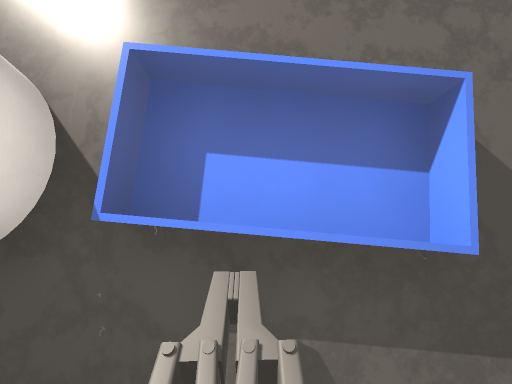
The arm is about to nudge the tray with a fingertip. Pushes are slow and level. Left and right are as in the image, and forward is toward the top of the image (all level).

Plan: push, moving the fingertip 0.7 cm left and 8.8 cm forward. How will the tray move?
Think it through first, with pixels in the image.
The push goes from [235, 284] to [226, 128].
In the image, it goes mostly up.
The center of mass is at [285, 154]. Projected to the push's height, it's at [287, 149].
The push's line passes left of the center of mass.
Pushing up, left of the center of mass, turns it clockwise.
Answer: It slides, and turns clockwise by about 30° (seen from above).
